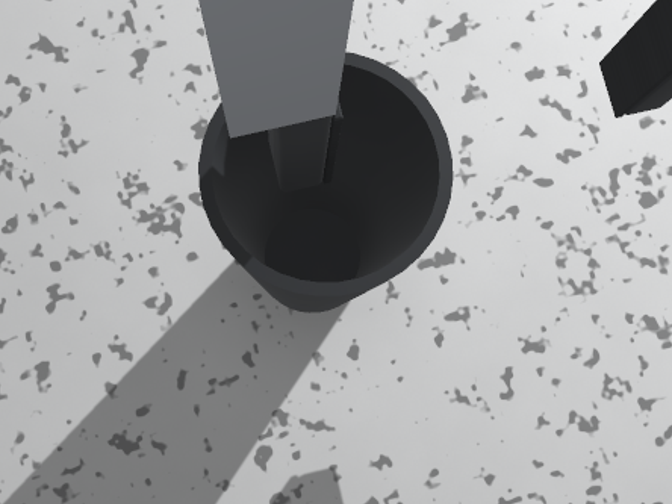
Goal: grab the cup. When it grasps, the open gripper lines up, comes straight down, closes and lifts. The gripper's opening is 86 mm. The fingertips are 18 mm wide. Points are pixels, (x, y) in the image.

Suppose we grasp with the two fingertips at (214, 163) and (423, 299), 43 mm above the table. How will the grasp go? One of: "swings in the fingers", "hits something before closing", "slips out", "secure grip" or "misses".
secure grip
